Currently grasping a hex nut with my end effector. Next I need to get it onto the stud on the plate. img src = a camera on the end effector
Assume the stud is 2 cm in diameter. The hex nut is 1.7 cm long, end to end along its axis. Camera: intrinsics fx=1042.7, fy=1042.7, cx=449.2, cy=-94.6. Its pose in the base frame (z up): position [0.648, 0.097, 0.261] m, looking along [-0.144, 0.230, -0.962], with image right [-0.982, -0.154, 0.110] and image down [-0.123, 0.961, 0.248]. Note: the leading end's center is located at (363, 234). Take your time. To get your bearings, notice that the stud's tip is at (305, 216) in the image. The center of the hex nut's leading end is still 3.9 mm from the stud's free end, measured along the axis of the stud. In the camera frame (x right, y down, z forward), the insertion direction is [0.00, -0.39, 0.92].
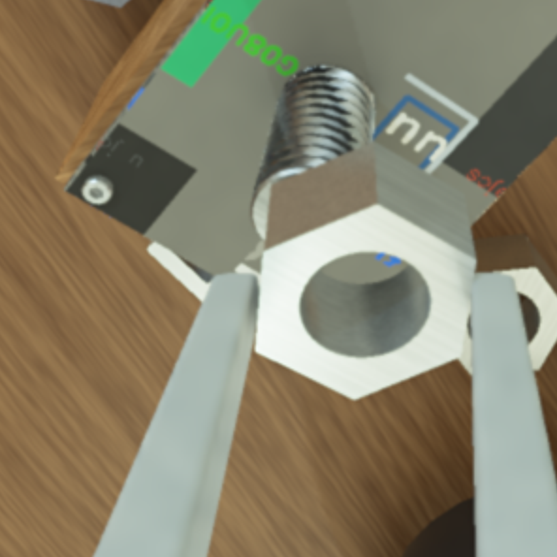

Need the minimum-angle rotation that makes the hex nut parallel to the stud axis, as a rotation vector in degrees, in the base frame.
[-3, 5, -1]
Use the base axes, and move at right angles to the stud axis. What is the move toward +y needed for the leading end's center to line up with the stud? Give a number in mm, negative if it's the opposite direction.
0.9
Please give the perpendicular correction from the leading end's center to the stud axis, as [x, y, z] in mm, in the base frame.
[10.1, 0.9, -1.0]
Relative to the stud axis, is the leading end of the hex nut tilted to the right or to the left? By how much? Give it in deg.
5.0° left
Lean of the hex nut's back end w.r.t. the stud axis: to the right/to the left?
Right
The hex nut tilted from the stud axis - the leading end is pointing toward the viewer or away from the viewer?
Away
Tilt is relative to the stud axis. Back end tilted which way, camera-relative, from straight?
Toward the camera.
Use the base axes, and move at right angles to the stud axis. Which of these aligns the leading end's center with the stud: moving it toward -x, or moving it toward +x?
+x
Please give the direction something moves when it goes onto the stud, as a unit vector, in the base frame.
[-0.09, -0.16, -0.98]
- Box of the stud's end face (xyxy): [253, 172, 358, 257]
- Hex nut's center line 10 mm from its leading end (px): (364, 274)
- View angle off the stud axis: 39.8°
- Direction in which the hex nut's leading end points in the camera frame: [-0.09, -0.35, 0.93]
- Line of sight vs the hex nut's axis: 37.7°
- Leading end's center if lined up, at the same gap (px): (302, 231)
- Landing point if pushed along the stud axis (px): (365, 219)
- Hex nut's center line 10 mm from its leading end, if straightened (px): (358, 277)
